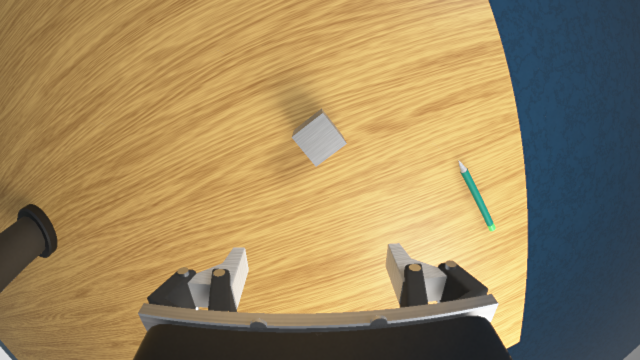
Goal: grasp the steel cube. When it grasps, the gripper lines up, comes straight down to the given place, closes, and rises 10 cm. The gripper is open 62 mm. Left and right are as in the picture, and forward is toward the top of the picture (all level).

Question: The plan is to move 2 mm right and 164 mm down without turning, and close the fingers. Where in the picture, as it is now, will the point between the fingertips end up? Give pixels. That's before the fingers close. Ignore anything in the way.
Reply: (315, 156)

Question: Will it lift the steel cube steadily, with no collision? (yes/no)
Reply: no

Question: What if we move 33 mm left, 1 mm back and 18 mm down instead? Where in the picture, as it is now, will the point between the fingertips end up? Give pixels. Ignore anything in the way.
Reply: (250, 239)

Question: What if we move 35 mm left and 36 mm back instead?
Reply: (249, 314)

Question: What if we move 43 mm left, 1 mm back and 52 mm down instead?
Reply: (243, 208)

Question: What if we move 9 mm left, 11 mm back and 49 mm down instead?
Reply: (299, 225)

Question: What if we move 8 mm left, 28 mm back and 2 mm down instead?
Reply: (300, 302)

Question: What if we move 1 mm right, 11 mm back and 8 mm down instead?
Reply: (319, 267)

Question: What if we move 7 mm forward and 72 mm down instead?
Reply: (315, 184)

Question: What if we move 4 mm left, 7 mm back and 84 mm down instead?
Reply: (309, 197)
